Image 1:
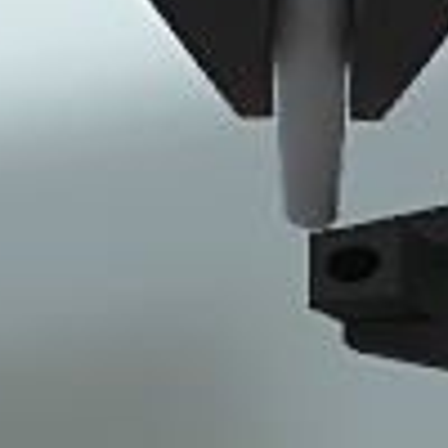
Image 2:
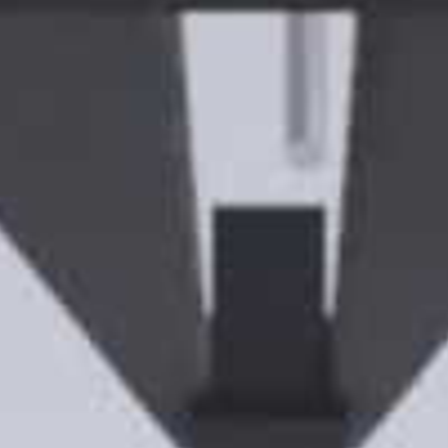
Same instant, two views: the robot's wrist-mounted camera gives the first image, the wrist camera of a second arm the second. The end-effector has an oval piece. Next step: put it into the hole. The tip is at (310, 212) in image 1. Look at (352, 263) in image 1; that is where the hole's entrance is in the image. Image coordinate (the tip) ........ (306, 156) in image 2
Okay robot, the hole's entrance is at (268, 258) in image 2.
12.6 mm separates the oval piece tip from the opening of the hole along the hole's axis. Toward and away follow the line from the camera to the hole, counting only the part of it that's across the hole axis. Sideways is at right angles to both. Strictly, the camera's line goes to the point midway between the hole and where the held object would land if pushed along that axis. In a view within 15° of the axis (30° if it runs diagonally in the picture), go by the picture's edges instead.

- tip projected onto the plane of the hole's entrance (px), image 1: (351, 236)
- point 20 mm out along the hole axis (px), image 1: (284, 226)

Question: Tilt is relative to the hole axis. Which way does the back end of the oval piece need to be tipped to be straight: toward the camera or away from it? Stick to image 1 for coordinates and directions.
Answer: The back end needs to be tipped away from the camera.

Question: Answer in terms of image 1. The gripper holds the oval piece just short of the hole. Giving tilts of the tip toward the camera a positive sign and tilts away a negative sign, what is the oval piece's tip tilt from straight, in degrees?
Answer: -23°
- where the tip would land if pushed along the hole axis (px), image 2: (307, 258)

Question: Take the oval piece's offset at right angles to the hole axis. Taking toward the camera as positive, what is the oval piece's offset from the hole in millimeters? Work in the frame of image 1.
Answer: -1.9 mm

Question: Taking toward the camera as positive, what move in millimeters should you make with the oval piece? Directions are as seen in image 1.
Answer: 1.9 mm

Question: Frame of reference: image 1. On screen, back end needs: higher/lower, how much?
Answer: Lower, 13°

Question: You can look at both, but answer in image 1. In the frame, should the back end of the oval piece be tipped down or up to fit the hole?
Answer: down

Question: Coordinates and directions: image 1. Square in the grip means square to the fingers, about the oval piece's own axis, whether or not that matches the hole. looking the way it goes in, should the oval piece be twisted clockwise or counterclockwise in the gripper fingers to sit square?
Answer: counterclockwise

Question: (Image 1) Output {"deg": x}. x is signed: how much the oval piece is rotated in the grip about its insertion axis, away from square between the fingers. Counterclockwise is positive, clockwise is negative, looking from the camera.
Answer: {"deg": -6}
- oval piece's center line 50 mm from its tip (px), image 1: (310, 72)

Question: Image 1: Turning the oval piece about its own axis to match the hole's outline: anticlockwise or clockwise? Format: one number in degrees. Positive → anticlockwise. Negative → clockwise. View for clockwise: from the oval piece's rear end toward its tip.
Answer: 6

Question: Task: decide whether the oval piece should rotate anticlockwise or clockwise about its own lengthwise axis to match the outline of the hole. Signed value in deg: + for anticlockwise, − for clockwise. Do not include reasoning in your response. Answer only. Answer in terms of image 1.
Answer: 6

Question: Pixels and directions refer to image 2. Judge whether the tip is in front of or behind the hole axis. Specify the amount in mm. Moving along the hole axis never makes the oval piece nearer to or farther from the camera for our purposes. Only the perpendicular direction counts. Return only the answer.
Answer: behind, 0.1 mm

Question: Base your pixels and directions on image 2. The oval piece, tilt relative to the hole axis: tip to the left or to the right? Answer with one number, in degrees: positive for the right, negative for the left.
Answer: 0
